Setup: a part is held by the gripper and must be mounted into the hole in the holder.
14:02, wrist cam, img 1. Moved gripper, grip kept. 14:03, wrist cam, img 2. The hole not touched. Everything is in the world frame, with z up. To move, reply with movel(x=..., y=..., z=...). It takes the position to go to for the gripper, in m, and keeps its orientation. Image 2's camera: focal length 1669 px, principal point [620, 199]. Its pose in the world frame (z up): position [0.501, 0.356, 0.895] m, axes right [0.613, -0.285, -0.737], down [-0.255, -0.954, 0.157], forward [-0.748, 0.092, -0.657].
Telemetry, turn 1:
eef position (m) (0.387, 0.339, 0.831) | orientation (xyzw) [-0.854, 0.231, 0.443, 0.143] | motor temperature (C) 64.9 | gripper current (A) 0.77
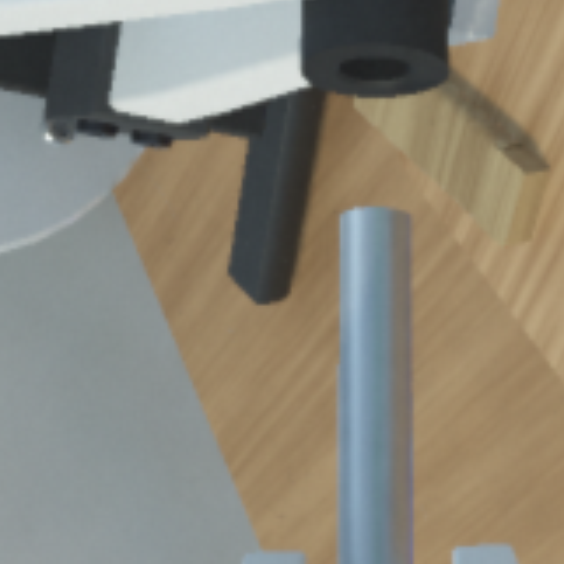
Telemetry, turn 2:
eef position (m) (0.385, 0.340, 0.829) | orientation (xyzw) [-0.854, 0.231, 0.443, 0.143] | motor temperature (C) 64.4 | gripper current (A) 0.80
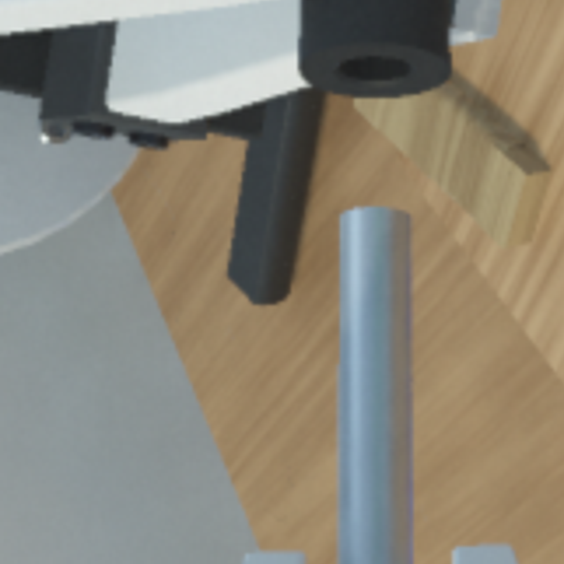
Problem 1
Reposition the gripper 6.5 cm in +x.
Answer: movel(x=0.450, y=0.340, z=0.829)

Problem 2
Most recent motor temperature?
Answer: 64.4 C

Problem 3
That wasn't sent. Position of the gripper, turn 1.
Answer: (0.387, 0.339, 0.831)
